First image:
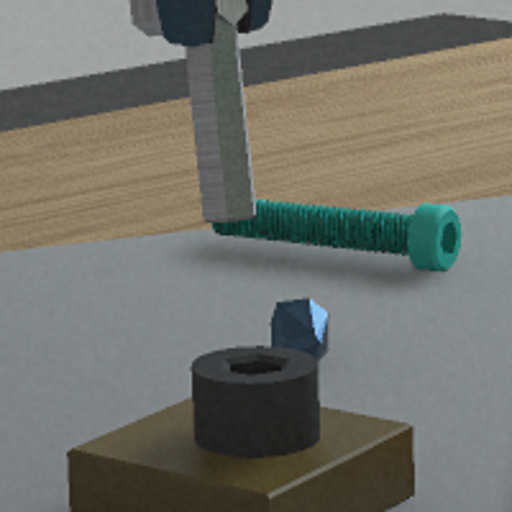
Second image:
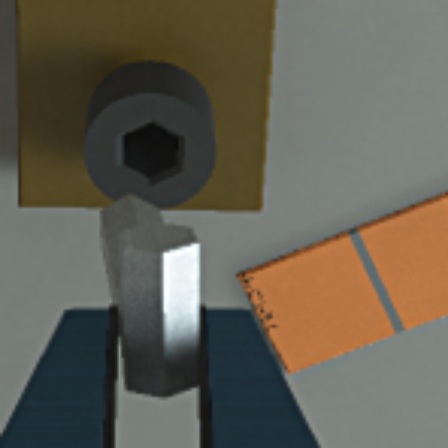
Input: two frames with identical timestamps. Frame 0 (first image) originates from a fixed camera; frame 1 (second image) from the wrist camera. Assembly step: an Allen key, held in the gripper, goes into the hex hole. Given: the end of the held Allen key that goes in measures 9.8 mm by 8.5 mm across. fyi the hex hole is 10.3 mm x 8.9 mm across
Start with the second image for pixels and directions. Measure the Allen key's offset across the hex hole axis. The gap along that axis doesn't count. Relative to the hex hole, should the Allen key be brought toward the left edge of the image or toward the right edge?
It should be brought toward the right edge.
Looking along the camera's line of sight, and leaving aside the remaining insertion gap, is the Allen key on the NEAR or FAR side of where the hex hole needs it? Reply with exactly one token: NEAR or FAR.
NEAR
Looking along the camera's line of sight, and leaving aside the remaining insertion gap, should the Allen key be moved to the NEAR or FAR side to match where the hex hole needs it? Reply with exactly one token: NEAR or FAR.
FAR
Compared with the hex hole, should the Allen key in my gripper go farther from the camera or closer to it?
It should go farther from the camera.
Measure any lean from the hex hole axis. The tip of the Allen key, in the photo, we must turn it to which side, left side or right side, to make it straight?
right
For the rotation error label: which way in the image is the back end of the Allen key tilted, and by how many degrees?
Right, 6°
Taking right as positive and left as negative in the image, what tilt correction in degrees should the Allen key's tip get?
6°
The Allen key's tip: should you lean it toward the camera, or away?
toward
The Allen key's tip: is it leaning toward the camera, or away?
away
